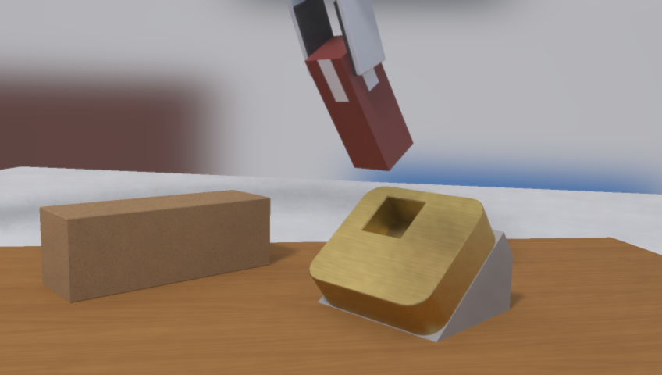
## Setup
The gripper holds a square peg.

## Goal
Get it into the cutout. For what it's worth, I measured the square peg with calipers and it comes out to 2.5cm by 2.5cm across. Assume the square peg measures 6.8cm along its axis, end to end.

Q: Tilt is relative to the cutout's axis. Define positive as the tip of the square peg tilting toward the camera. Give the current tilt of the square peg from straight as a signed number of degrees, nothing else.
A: 3
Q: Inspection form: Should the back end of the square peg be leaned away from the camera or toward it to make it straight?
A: The back end should be leaned 3° toward the camera.
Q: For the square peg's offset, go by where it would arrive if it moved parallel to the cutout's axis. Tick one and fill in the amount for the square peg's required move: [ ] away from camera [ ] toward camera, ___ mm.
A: Toward camera, 5 mm
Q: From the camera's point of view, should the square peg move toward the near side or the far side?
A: Toward the near side.
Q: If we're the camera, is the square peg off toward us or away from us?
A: away from us
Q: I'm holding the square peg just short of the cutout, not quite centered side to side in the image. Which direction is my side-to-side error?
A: Rightward.
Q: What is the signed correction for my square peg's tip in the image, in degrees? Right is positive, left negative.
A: 2°
